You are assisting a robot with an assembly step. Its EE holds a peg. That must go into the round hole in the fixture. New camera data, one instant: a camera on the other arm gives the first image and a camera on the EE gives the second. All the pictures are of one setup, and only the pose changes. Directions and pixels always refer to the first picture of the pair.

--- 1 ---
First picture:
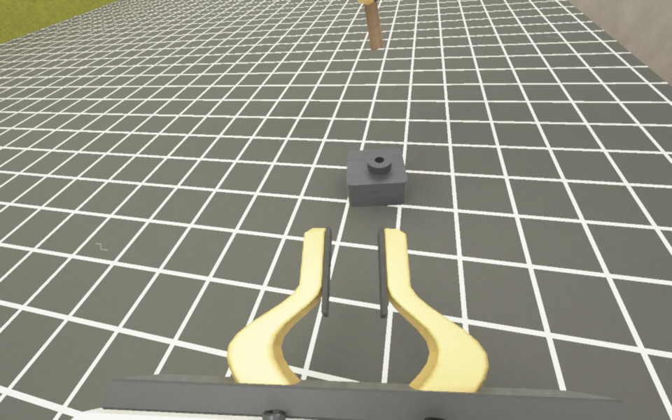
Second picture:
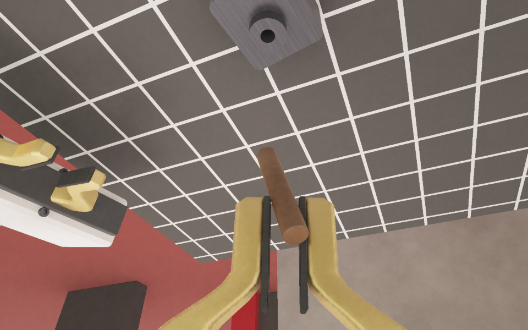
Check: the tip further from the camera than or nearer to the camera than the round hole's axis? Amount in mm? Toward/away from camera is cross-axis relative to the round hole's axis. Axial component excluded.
0.6 mm further
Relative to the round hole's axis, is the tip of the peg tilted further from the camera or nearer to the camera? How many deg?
18.4 deg nearer
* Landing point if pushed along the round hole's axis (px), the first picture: (377, 159)

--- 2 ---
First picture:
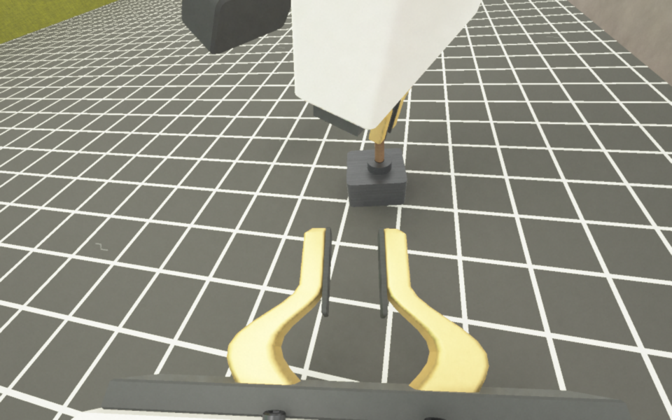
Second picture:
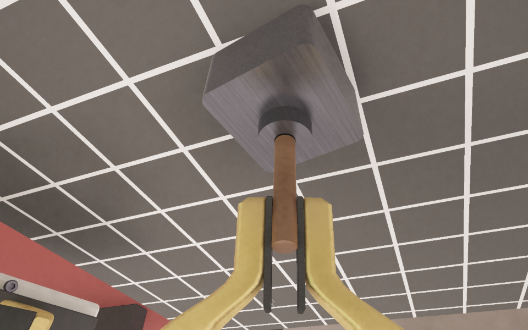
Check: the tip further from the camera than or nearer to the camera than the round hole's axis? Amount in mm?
0.0 mm
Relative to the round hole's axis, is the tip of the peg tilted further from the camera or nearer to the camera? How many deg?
0.0 deg
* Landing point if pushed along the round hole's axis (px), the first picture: (379, 159)

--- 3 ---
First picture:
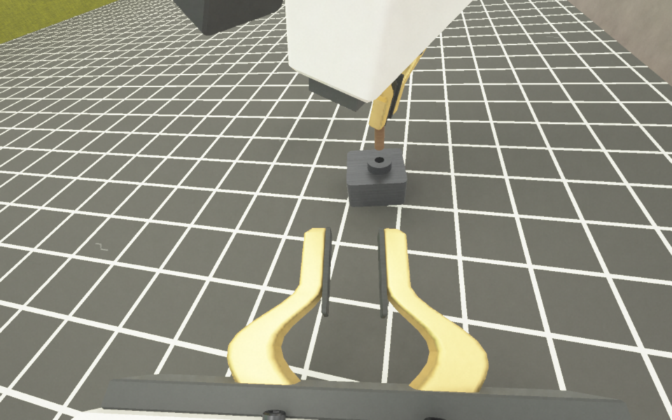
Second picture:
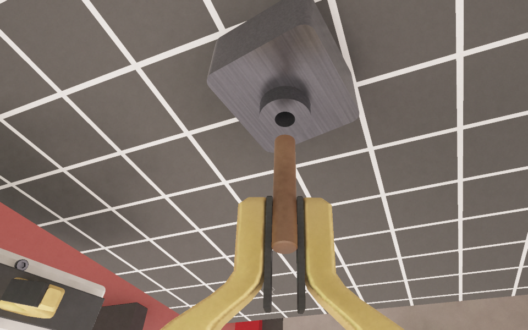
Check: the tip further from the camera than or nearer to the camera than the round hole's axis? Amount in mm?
0.1 mm further
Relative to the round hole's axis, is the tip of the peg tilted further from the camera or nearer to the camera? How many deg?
0.1 deg further
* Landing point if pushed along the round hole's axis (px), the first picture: (379, 159)

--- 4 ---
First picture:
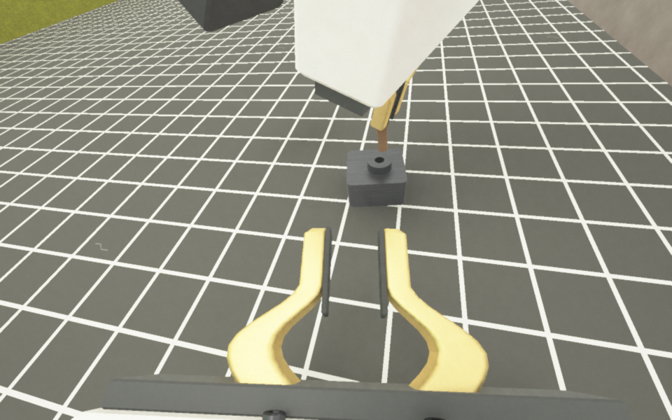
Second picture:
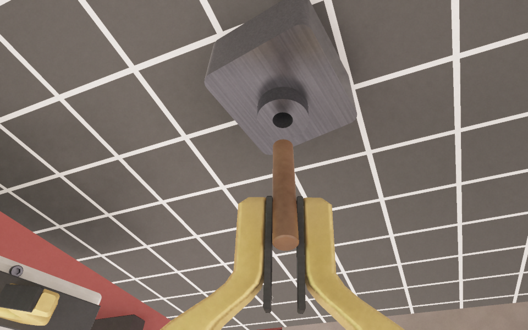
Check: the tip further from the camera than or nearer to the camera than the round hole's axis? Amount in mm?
1.0 mm nearer
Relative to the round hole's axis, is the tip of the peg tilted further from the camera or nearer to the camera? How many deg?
2.8 deg nearer
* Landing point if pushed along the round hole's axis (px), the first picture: (382, 160)

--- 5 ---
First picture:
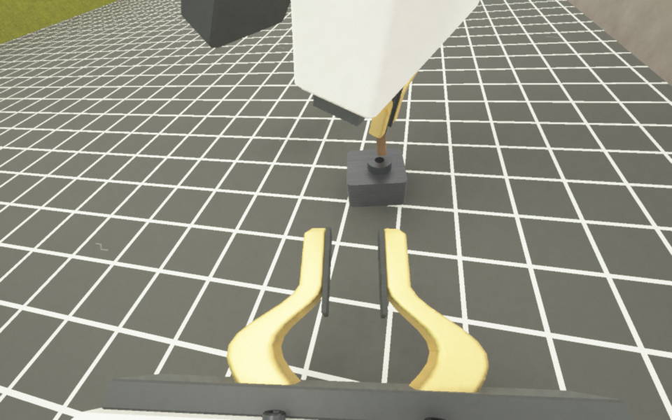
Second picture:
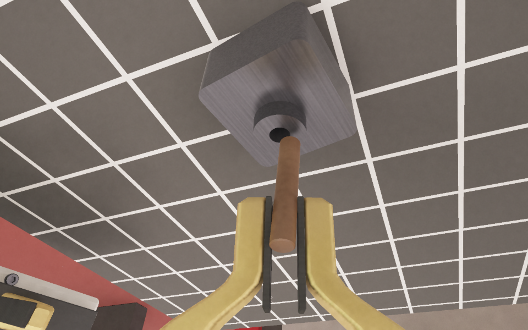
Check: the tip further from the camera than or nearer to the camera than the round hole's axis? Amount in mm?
2.6 mm further
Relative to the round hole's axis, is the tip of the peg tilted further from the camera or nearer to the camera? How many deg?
2.2 deg further
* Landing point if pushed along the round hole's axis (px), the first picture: (381, 157)

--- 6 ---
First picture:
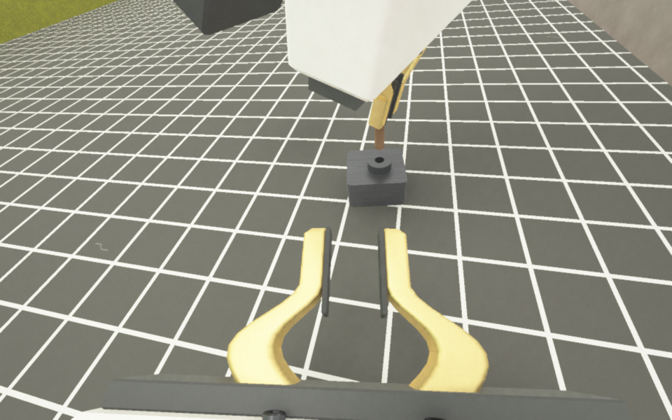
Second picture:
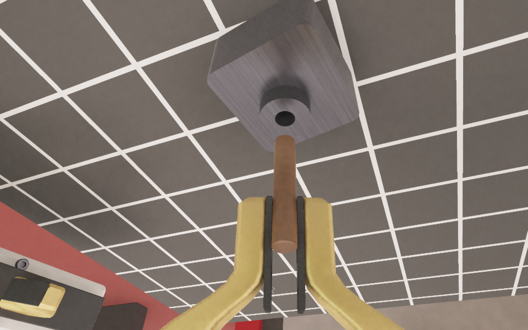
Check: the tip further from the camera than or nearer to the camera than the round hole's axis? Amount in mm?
0.0 mm
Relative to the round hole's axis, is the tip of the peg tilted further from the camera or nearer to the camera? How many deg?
0.0 deg
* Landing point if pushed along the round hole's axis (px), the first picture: (379, 159)
